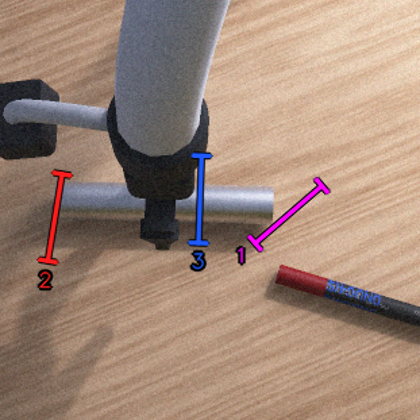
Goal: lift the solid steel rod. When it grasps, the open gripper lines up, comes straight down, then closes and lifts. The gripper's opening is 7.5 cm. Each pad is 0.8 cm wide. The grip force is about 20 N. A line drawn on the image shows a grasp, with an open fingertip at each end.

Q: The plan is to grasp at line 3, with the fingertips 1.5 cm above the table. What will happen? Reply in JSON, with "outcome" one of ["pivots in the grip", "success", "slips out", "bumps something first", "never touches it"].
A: {"outcome": "pivots in the grip"}
